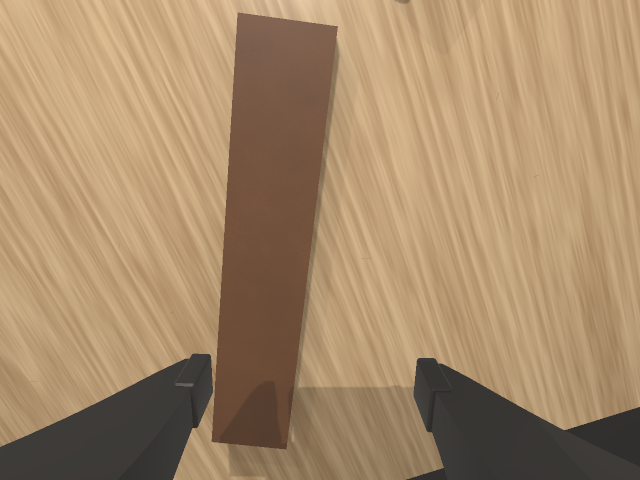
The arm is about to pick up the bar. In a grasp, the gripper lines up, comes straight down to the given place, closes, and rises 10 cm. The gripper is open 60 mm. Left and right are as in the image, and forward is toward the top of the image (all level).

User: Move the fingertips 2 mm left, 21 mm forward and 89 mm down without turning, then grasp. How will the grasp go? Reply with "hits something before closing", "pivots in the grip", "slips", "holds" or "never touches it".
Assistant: hits something before closing

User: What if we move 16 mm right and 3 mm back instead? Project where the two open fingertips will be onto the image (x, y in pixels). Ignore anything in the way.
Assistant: (267, 382) and (468, 385)

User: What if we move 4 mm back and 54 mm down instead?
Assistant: (247, 308) and (382, 311)

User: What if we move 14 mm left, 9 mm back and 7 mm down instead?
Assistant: (178, 385) and (364, 389)

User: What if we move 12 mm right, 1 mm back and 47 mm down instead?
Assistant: (271, 309) and (413, 312)
